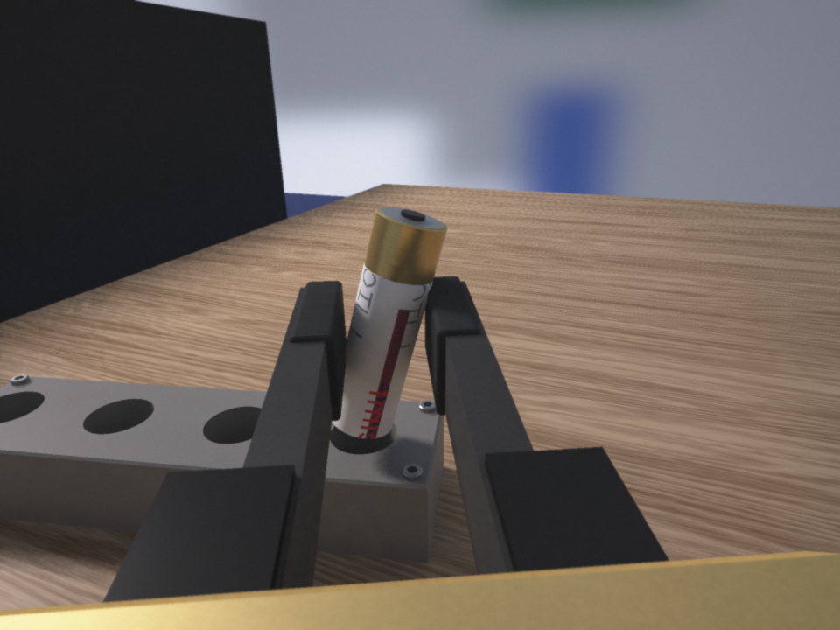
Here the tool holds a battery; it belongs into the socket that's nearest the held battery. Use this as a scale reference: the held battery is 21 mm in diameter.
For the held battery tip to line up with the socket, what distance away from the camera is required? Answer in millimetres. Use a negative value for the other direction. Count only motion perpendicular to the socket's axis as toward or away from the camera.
6.0
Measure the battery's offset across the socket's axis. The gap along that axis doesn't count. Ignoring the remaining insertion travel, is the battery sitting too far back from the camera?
No.
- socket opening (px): (363, 433)
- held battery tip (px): (361, 419)
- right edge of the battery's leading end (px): (391, 424)
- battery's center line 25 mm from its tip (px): (377, 354)
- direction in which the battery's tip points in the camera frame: [-0.25, 0.90, 0.37]
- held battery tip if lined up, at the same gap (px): (362, 410)
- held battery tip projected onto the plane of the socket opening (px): (362, 443)
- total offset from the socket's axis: 6.0 mm
